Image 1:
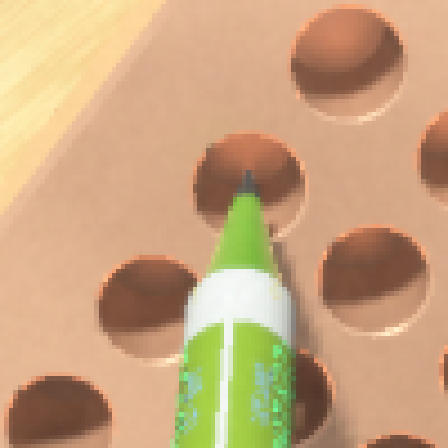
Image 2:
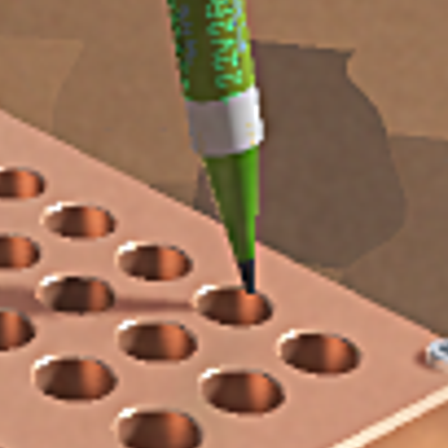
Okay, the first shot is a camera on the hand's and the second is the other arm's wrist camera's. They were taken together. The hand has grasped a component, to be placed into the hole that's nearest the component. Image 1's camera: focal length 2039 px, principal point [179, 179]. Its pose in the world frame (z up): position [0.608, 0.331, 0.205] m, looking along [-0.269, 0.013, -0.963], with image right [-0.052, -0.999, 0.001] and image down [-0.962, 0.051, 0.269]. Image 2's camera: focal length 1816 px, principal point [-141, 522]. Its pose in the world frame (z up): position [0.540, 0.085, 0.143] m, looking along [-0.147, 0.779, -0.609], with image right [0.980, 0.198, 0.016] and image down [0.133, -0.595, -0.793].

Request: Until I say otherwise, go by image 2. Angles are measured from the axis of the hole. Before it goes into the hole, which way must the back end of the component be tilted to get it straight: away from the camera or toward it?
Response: The back end must be tilted 4° toward the camera.
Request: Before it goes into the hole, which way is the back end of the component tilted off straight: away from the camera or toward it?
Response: The back end is tilted 4° away from the camera.
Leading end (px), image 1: [249, 174]
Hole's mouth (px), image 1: [249, 189]
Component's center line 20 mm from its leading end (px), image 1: [242, 288]
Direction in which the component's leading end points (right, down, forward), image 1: [0.06, -0.53, 0.85]
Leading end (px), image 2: [250, 293]
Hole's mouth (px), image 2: [233, 305]
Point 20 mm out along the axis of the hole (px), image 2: [253, 183]
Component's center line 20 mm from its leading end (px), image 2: [230, 167]
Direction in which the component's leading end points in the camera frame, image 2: [0.24, 0.84, 0.48]
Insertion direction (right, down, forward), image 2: [-0.02, 0.79, 0.61]
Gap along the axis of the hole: 2.3 mm
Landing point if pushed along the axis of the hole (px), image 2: [248, 306]
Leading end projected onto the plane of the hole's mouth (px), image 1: [248, 169]
